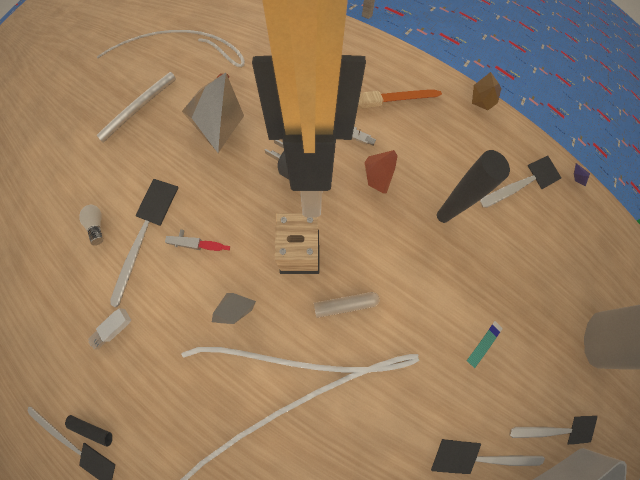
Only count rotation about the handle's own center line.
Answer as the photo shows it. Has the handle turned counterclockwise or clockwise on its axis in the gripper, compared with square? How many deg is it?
0°
